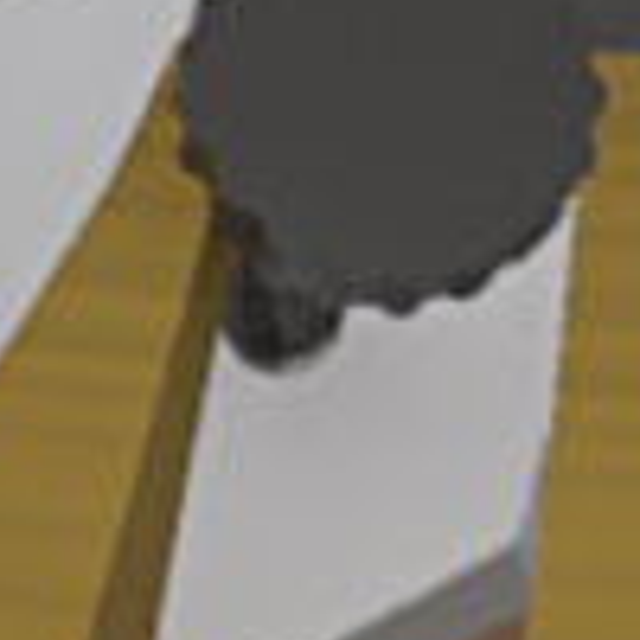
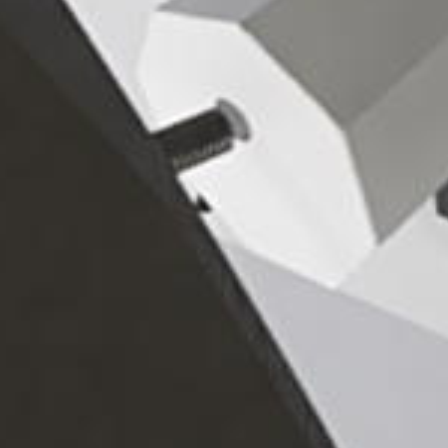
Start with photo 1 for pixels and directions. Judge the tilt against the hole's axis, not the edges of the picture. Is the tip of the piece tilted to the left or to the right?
The tip is tilted to the left.

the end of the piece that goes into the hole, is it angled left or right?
left
